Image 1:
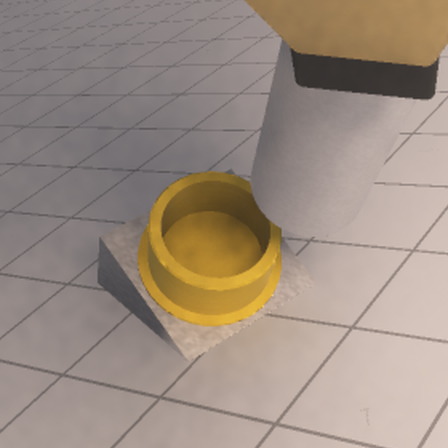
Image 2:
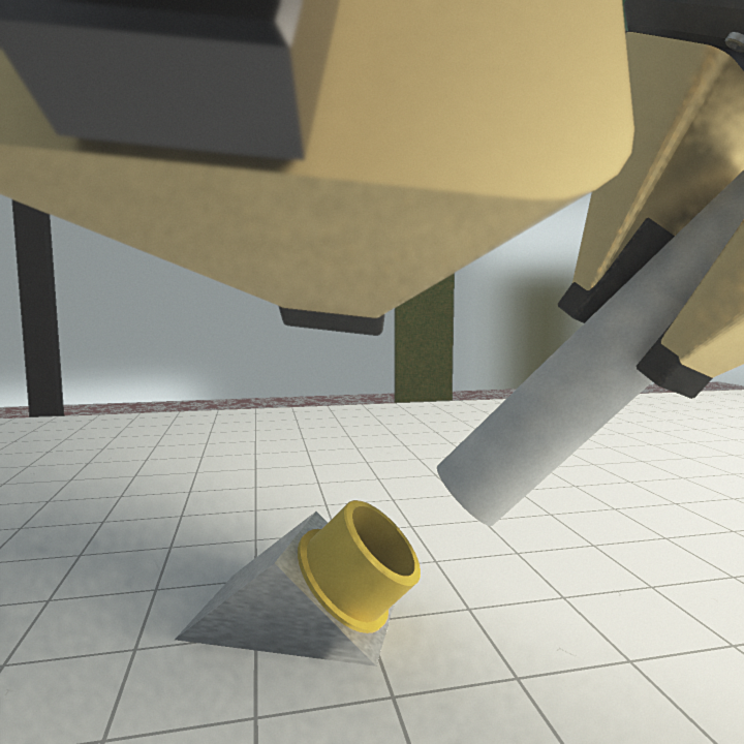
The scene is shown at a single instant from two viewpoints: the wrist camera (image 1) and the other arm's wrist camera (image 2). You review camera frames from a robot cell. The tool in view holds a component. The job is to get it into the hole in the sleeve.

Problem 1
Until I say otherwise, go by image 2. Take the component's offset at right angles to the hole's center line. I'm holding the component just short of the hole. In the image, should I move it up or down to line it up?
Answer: up

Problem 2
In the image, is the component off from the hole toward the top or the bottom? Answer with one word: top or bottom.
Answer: bottom

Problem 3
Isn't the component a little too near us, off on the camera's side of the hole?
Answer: No
